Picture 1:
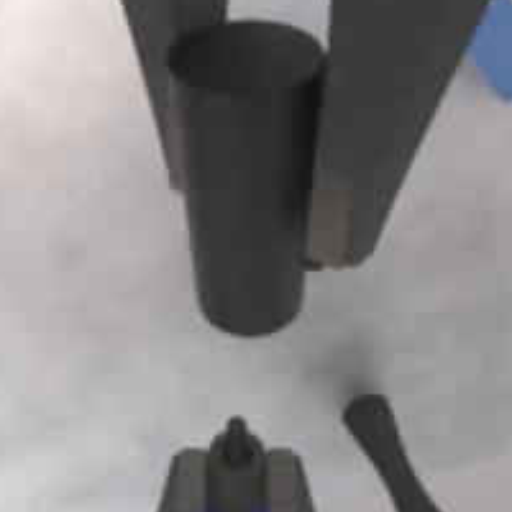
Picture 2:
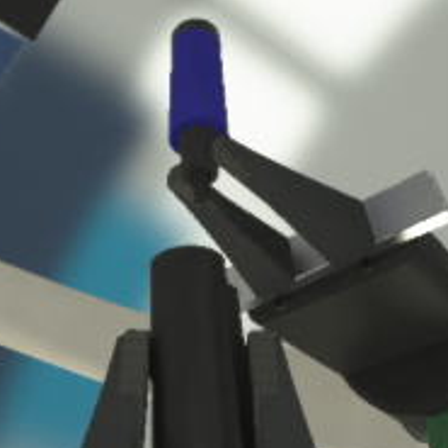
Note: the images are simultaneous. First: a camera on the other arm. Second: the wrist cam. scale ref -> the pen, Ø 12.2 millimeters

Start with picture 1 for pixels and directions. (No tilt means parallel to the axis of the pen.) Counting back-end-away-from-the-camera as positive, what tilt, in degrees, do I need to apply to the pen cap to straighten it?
7 degrees
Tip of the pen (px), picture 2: [200, 200]
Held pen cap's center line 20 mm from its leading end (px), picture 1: [248, 200]
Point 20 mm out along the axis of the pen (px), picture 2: [203, 264]
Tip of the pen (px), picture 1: [236, 425]
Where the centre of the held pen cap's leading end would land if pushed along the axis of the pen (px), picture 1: [247, 387]
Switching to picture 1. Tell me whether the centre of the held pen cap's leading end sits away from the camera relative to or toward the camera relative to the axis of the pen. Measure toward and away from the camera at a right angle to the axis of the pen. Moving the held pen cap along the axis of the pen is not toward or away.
Away
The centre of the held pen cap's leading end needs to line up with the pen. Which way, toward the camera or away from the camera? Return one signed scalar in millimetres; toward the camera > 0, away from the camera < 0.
8.0
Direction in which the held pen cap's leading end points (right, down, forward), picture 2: [-0.07, -0.72, 0.69]
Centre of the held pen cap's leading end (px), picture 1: [250, 293]
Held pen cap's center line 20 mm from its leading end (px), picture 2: [193, 355]
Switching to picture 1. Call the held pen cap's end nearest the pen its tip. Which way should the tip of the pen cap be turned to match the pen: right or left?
Left
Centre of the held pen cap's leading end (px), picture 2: [187, 263]
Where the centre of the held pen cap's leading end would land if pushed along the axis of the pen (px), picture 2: [186, 182]
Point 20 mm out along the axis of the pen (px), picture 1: [237, 351]
